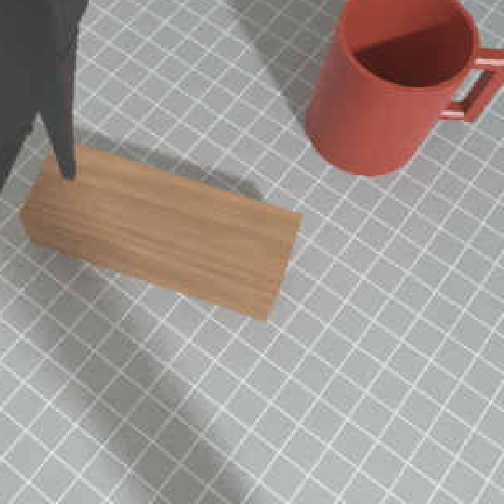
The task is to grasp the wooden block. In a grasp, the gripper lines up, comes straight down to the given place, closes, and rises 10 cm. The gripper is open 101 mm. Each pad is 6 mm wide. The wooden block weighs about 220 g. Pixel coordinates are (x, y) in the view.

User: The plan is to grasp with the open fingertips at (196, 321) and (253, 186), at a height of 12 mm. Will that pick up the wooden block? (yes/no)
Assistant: yes
